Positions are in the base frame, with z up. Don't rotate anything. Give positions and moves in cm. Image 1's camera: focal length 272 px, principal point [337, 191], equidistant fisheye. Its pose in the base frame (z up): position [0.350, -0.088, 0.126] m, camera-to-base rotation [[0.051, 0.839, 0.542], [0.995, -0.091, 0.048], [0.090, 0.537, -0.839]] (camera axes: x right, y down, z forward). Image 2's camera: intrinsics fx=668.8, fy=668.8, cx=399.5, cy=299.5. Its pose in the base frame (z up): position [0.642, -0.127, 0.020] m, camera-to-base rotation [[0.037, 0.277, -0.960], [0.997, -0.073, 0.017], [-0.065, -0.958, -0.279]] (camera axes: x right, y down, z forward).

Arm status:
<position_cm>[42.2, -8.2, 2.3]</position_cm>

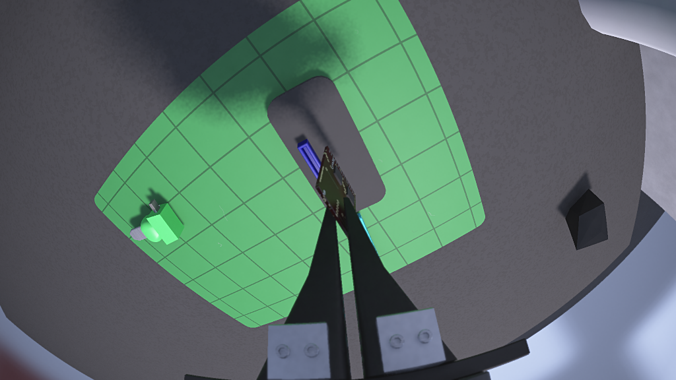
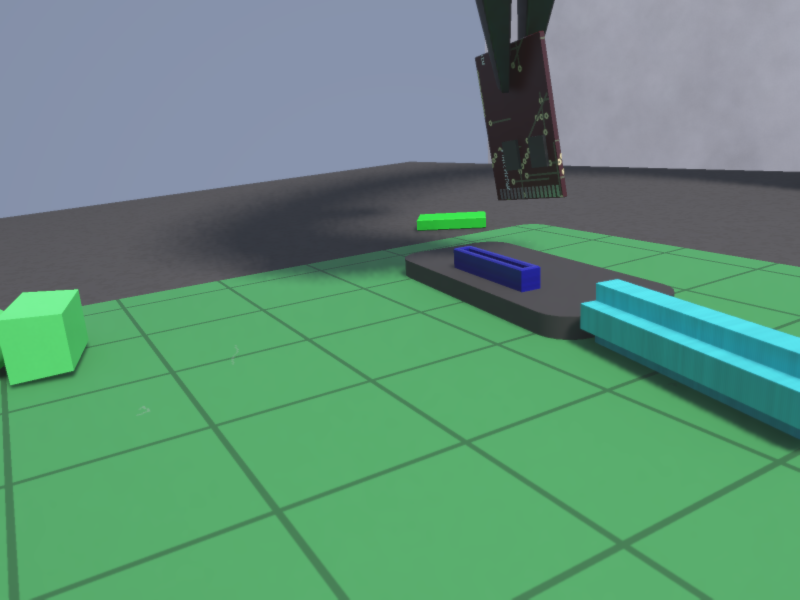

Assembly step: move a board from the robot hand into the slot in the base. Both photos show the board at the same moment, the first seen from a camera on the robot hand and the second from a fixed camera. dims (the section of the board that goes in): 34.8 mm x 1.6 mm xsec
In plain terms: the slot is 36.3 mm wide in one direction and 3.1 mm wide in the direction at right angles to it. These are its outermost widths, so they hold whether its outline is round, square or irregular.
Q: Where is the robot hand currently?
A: [42.2, -8.2, 2.3]
